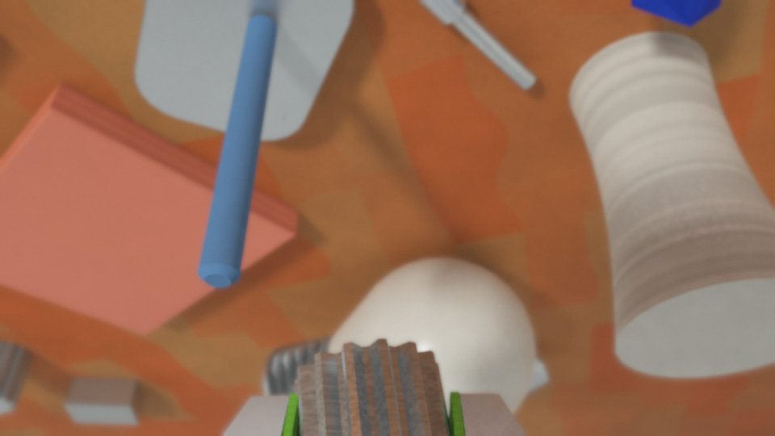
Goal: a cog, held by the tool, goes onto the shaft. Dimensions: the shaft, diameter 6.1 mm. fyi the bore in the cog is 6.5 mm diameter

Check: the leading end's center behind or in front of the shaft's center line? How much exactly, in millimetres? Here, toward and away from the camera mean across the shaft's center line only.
6.8 mm behind

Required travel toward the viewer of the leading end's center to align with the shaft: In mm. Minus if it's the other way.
+6.8

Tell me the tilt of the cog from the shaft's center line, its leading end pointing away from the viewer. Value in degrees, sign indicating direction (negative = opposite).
+1

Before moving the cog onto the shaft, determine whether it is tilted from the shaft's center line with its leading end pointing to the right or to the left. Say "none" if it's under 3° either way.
Left
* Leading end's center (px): [367, 372]
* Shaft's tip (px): [217, 281]
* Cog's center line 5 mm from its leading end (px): [370, 404]
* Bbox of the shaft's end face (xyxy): [204, 274, 230, 287]
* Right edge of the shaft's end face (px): [230, 282]
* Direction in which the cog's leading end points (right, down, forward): [-0.13, -0.79, 0.60]
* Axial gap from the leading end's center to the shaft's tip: 10.0 mm
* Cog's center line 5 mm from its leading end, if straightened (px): [366, 404]
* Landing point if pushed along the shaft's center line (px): [367, 314]
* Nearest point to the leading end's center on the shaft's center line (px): [206, 342]
